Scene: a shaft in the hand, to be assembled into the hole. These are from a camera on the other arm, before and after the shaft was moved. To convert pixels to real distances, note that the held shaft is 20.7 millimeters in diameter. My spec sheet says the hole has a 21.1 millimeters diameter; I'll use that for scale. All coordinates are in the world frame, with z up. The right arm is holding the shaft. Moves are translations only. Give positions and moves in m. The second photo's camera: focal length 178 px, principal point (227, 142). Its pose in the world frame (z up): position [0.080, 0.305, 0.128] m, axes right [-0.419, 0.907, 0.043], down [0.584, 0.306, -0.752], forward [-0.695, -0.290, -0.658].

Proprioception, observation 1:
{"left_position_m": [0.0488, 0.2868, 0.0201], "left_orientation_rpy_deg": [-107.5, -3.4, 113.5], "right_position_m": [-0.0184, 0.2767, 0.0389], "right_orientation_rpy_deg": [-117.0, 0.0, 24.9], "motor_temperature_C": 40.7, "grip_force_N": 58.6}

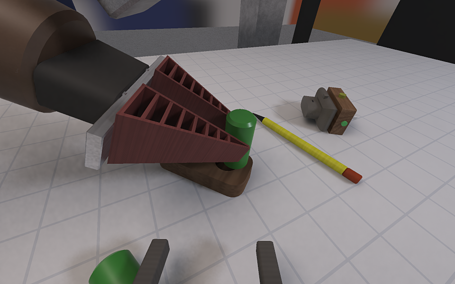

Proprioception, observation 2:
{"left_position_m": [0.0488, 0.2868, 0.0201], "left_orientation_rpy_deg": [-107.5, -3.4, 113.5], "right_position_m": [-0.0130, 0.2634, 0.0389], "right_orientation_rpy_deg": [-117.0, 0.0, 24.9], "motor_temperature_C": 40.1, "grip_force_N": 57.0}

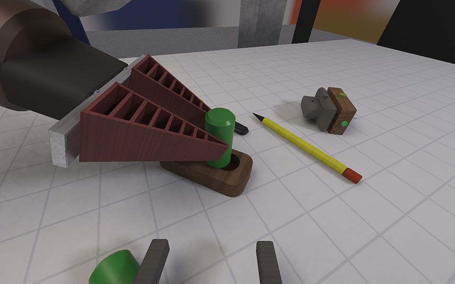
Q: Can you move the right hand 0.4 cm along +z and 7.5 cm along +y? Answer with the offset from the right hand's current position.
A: [0.0000, 0.0750, 0.0040]
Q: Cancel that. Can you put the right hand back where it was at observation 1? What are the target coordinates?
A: [-0.0184, 0.2767, 0.0389]
